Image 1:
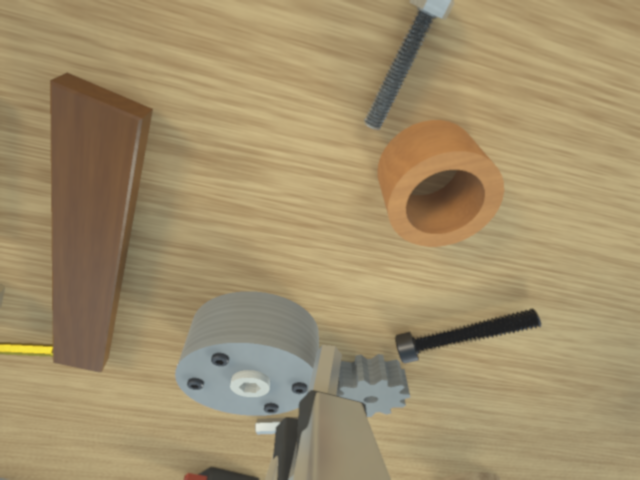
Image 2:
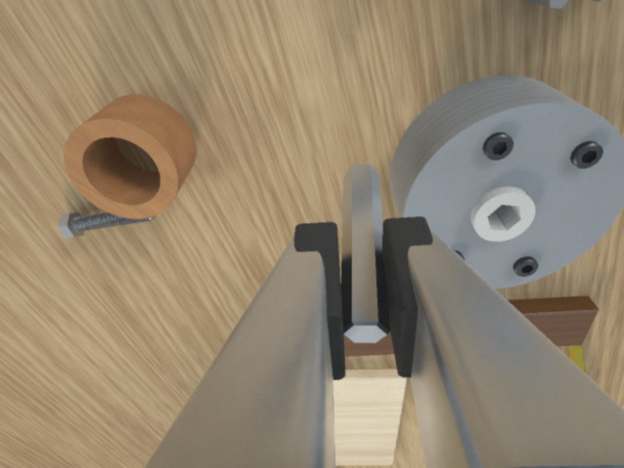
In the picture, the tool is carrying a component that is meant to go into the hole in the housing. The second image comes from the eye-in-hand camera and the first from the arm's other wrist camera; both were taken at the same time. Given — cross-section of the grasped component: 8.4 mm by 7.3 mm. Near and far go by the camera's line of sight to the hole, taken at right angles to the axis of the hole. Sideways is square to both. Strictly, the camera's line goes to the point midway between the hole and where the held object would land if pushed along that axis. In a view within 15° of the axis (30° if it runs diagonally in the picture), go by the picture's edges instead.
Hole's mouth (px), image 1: (249, 387)
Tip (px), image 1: (329, 352)
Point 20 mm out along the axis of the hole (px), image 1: (241, 445)
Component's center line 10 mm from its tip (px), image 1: (324, 377)
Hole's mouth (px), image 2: (504, 218)
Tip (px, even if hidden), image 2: (361, 175)
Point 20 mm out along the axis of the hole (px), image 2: (540, 270)
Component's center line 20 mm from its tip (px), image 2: (362, 241)
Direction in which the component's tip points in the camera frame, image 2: [0.07, -0.76, 0.65]
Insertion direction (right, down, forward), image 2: [0.01, -0.59, 0.81]
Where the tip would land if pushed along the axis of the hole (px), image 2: (360, 173)
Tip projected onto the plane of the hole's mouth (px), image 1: (329, 349)
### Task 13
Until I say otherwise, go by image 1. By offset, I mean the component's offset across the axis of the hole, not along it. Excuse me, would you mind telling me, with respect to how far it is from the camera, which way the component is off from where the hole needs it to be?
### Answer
Too near the camera
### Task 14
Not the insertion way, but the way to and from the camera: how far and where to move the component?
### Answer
28 mm farther from the camera
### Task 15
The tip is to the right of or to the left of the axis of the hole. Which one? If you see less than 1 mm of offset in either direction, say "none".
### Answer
Right
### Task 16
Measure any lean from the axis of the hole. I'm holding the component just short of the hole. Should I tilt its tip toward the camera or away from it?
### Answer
Toward the camera.
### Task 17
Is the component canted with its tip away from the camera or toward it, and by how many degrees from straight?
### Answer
Tip away from the camera, 9°
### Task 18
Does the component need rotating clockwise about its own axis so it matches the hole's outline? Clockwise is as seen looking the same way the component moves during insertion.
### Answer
Yes
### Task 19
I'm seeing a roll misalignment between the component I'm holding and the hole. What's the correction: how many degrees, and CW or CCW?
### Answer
11° CW
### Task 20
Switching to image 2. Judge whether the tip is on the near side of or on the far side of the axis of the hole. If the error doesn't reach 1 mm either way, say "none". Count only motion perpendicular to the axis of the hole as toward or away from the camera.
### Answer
Near side
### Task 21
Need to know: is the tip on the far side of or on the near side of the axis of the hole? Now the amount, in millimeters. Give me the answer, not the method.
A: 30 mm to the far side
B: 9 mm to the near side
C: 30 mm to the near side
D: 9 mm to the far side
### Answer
C
